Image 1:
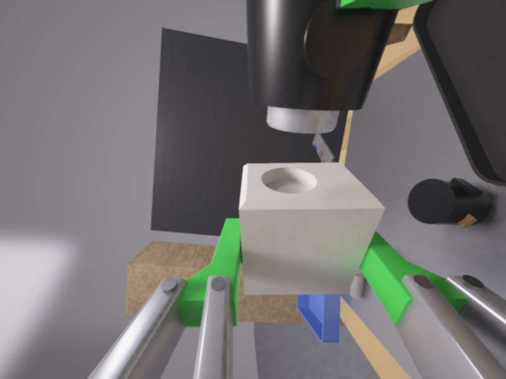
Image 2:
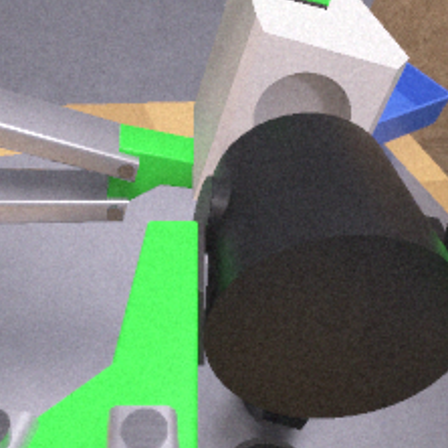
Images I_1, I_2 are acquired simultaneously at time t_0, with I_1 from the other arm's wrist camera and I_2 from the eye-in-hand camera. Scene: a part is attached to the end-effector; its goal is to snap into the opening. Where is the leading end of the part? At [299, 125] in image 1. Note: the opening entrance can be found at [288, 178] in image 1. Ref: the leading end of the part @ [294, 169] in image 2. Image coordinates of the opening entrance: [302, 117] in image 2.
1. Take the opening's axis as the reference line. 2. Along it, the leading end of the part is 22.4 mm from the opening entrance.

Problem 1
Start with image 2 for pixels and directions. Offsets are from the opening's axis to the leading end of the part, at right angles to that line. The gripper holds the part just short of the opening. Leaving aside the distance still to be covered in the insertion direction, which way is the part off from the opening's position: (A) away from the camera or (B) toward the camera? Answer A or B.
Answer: B
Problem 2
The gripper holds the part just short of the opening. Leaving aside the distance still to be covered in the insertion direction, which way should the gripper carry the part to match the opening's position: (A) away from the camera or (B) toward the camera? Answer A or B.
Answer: A
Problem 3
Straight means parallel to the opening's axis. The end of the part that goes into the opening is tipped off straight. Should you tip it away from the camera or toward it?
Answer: away
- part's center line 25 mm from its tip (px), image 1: [315, 26]
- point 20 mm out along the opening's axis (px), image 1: [293, 129]
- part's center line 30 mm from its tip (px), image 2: [324, 284]
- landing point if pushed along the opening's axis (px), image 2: [280, 116]
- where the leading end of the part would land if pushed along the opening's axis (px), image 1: [293, 184]
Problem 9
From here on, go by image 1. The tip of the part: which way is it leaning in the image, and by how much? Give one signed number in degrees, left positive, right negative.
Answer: 2°
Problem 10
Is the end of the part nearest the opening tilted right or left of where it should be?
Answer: left
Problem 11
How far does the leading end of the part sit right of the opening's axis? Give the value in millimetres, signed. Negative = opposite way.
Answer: 2.1
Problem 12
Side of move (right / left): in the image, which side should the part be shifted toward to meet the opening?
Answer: Left
